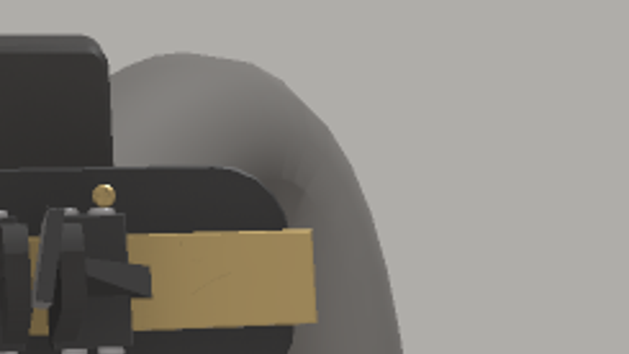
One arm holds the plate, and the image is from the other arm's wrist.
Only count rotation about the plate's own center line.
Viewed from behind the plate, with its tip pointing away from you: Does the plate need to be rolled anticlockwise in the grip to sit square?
No

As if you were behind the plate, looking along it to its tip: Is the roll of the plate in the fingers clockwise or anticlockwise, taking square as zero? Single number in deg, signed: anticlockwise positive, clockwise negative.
+12

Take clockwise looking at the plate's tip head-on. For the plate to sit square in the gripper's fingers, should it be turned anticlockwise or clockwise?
Anticlockwise
